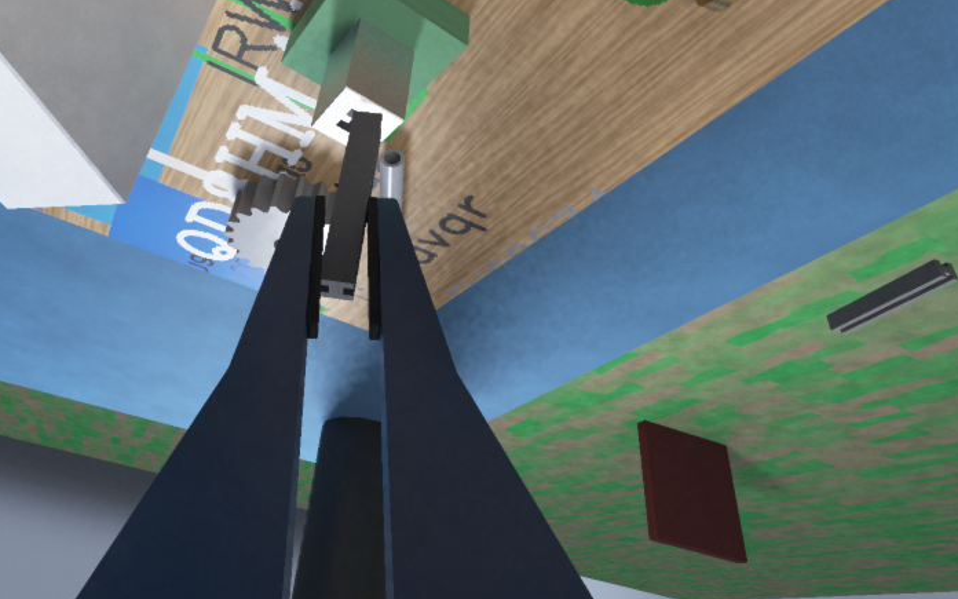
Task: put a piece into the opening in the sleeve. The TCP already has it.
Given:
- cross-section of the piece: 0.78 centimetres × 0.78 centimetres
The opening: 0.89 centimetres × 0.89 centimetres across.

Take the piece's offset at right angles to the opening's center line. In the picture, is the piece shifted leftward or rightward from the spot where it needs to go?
It's shifted rightward.
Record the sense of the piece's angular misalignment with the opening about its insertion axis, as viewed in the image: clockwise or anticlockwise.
anticlockwise
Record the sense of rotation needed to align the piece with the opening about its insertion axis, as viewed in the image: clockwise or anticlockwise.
clockwise
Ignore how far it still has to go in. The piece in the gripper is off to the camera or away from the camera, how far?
To the camera, 6.1 mm.
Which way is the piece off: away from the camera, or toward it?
toward
